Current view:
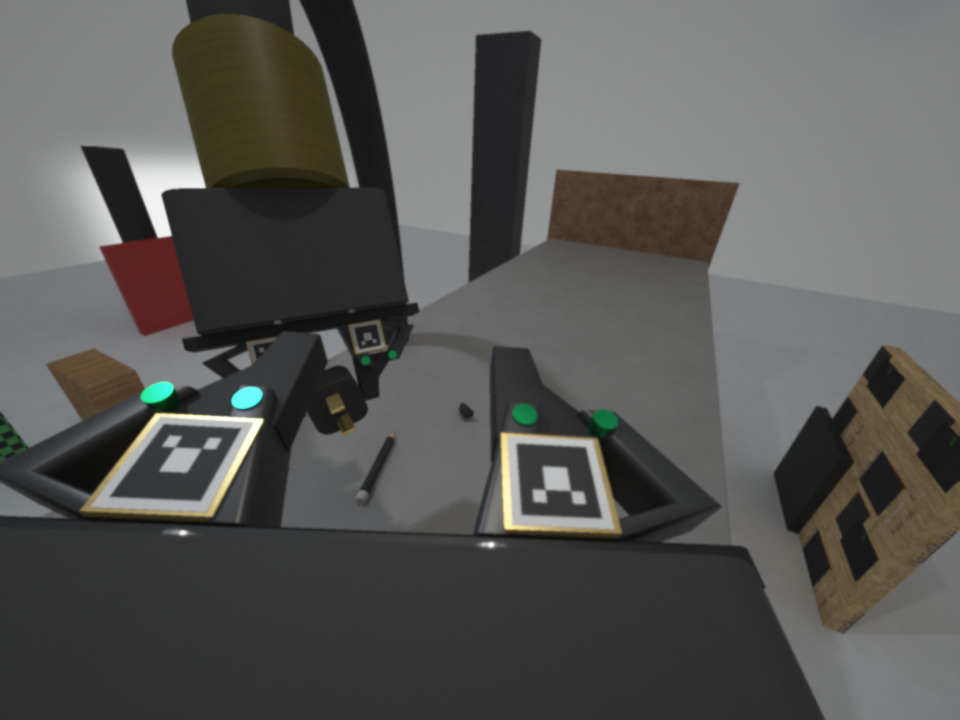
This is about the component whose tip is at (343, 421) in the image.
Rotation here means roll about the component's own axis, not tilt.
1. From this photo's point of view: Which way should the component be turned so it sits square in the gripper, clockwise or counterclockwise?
clockwise
